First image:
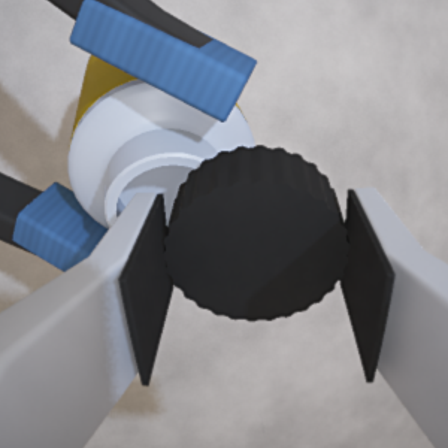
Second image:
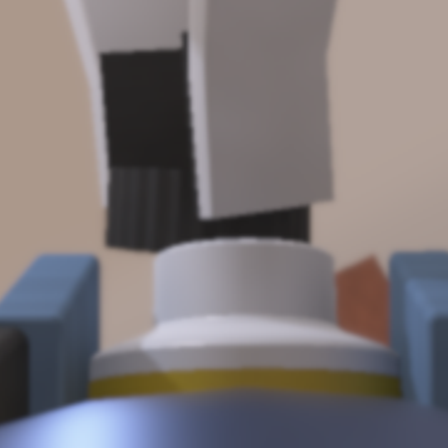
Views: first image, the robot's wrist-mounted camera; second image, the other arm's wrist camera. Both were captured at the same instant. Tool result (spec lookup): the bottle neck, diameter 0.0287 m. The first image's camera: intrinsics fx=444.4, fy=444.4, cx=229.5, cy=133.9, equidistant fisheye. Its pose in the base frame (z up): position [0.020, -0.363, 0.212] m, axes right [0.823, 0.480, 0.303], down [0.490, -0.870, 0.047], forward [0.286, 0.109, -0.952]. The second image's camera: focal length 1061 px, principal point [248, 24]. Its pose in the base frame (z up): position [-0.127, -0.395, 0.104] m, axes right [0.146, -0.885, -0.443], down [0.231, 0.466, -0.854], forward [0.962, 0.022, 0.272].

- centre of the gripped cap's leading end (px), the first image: [256, 219]
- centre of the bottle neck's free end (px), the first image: [170, 210]
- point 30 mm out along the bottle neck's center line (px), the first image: [190, 320]
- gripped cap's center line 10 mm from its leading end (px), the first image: [256, 248]
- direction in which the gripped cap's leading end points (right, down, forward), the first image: [0.04, -0.43, 0.90]
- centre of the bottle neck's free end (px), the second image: [244, 257]
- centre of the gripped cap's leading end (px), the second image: [207, 249]
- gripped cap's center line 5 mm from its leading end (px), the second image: [208, 220]
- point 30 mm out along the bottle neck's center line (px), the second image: [243, 81]
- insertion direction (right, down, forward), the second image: [0.01, 0.92, -0.40]
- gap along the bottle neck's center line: 4.8 mm
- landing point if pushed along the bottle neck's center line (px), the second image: [207, 276]
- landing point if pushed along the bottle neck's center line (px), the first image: [250, 205]
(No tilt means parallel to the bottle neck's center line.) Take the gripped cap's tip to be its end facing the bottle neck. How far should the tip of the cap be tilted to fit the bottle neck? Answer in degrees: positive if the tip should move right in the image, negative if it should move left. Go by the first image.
-13°
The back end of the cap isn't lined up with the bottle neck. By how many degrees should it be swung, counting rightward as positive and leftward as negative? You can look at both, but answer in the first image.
+13°
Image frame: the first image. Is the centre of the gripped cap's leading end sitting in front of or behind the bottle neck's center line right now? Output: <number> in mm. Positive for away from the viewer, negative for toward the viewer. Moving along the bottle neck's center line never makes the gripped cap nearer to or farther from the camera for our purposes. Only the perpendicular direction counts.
5.1
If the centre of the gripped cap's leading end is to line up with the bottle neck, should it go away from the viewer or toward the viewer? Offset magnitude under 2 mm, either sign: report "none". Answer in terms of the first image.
toward
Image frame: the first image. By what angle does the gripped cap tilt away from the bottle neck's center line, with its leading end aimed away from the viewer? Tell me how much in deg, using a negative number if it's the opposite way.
7
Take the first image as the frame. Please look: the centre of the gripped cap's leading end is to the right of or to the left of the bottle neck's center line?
right
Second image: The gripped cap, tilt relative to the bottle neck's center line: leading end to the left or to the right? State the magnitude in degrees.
2° left
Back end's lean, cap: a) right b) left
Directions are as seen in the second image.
a
